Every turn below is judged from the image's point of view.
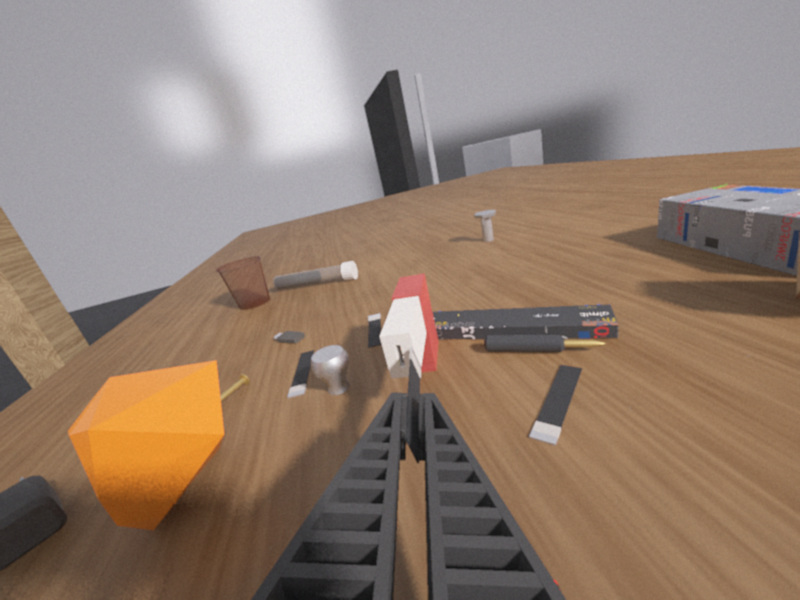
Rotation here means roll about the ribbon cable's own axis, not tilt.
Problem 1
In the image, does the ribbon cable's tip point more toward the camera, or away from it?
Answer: away

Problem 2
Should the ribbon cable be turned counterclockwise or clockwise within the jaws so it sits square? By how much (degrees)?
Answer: clockwise, 22°

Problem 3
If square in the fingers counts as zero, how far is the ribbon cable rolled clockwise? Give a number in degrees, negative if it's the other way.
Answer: -22
